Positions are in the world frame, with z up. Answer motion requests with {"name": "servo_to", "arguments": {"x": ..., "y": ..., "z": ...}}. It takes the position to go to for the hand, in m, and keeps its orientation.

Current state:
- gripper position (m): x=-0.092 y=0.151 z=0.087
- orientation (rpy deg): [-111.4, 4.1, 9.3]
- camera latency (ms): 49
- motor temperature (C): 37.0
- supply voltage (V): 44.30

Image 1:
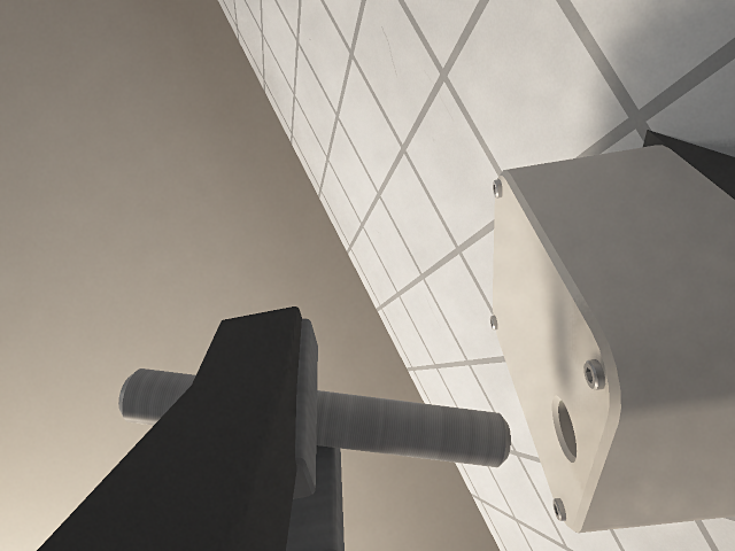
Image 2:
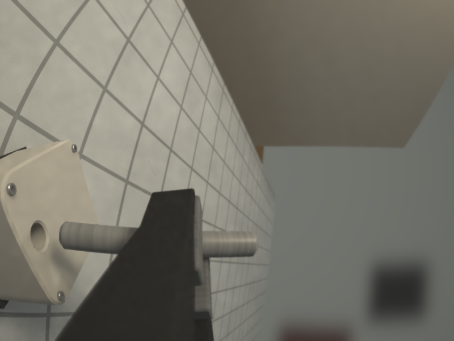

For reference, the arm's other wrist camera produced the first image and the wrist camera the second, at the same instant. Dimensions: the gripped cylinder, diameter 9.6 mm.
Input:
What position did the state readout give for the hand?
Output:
x=-0.092 y=0.151 z=0.087
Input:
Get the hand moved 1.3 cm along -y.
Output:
{"name": "servo_to", "arguments": {"x": -0.092, "y": 0.138, "z": 0.087}}
